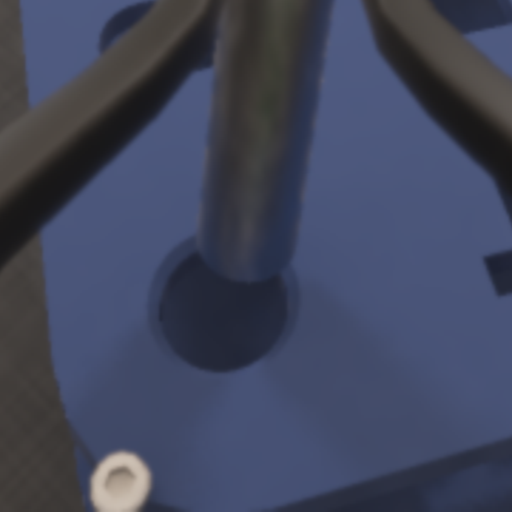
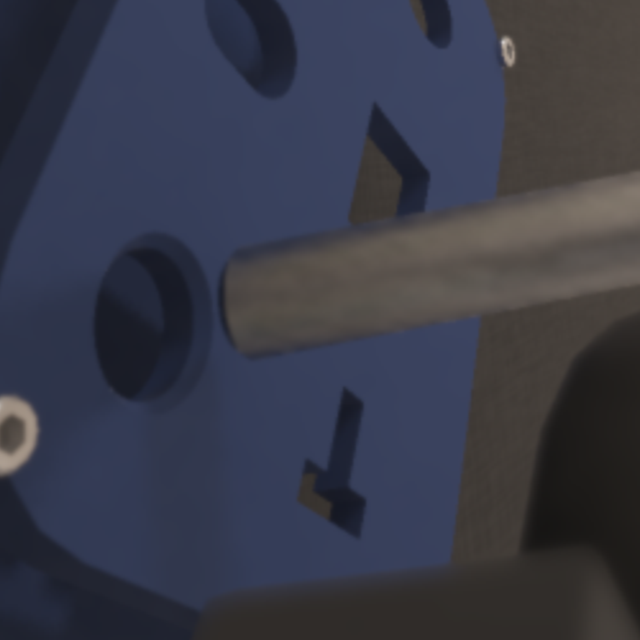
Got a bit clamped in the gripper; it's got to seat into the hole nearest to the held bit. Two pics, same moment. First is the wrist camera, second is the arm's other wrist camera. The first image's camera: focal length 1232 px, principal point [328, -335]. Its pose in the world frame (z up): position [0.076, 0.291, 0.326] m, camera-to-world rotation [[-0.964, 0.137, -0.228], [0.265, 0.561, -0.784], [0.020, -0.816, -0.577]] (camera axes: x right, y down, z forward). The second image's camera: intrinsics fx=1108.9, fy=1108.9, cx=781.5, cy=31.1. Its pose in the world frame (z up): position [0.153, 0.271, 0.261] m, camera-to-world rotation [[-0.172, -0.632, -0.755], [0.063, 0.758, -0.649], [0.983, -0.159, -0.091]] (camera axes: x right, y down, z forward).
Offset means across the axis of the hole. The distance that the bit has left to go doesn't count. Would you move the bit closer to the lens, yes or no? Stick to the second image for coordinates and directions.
Yes

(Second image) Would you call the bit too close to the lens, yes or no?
No

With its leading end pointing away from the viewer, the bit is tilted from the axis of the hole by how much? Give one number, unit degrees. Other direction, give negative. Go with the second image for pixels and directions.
-11

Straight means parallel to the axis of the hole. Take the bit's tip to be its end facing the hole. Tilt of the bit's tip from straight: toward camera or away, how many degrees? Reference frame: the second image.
Toward, 11°

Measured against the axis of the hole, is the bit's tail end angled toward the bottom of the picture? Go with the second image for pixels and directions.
no
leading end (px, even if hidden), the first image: [245, 244]
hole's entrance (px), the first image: [223, 299]
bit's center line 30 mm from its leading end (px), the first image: [272, 37]
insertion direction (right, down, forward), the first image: [-0.02, 0.82, 0.58]
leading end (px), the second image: [237, 304]
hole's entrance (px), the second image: [158, 321]
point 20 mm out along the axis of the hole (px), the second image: [355, 293]
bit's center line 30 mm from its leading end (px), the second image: [540, 246]
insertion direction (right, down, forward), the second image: [-0.98, 0.16, 0.09]
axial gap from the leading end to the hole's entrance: 5.6 mm
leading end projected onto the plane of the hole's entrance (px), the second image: [184, 312]
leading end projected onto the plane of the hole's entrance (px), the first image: [246, 271]

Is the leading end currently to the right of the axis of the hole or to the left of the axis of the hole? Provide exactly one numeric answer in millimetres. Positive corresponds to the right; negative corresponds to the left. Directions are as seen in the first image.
+2.7

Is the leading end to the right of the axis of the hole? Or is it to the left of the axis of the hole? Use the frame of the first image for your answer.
right
